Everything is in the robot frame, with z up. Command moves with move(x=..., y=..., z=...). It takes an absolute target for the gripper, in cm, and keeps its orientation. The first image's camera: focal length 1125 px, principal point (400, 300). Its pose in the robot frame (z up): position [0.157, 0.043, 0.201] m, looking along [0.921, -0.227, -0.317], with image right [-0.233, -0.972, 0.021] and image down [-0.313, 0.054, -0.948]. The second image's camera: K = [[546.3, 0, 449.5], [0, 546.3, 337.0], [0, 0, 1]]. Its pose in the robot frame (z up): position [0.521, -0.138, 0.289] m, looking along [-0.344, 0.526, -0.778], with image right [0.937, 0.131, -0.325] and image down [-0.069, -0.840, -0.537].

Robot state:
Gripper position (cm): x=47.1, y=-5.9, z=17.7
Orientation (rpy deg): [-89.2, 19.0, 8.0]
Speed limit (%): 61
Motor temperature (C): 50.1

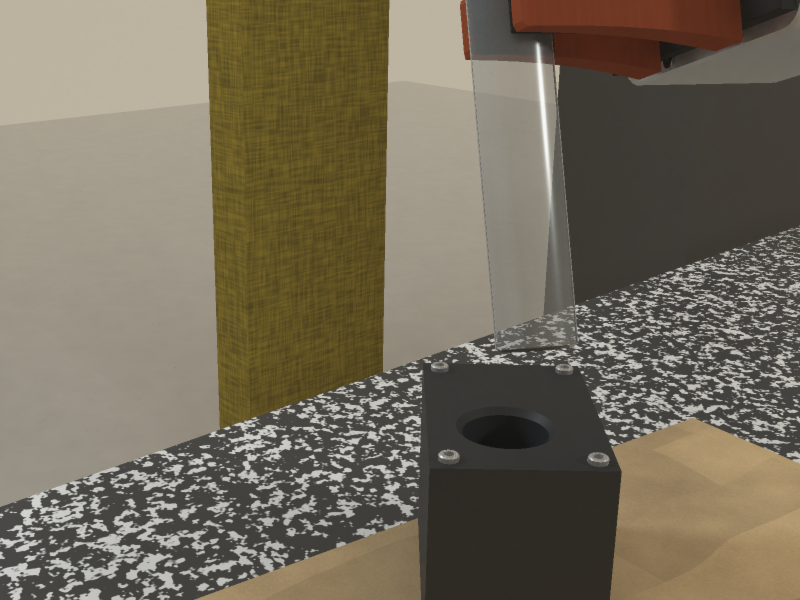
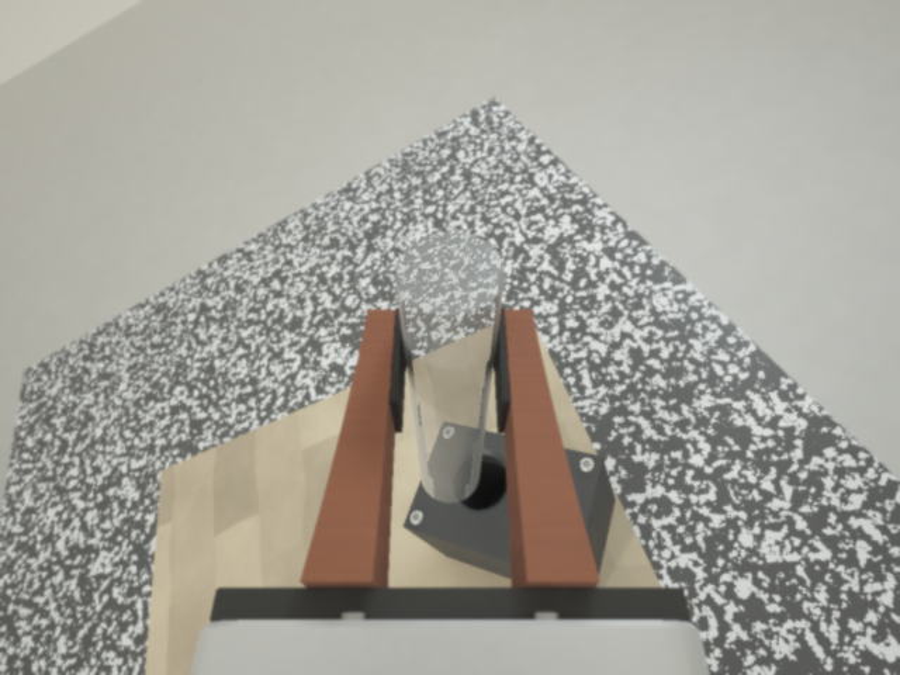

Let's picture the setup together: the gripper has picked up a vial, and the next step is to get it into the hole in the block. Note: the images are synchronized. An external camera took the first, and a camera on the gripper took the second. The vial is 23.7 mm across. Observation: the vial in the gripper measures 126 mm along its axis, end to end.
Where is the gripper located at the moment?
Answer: x=47.1, y=-5.9, z=17.7
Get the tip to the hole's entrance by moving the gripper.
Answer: move(x=47.5, y=-5.2, z=15.1)
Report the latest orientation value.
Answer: [-89.2, 19.0, 8.0]
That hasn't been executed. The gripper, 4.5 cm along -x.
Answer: move(x=42.6, y=-5.9, z=17.7)
